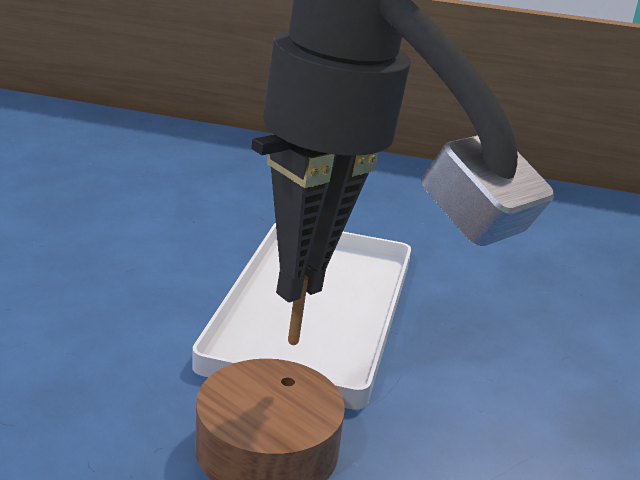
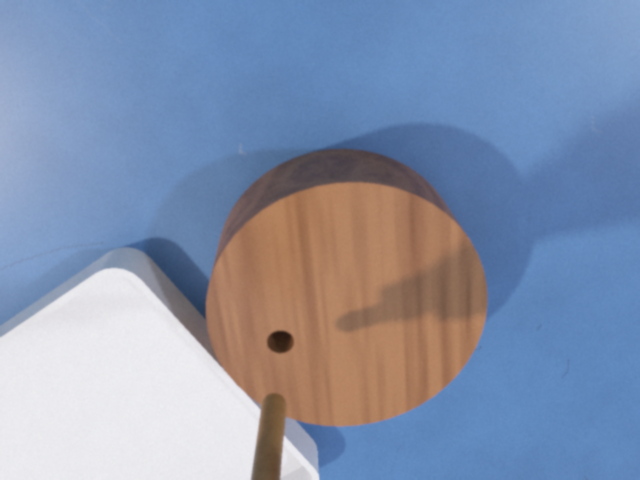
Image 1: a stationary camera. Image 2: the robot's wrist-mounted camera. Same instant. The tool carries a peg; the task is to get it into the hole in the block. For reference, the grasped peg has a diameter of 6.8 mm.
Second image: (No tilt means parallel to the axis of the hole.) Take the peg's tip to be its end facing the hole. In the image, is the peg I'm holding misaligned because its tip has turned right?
Yes
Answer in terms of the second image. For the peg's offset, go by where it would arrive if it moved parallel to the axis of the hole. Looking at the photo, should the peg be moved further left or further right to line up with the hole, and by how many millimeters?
Further right, 1.4 mm
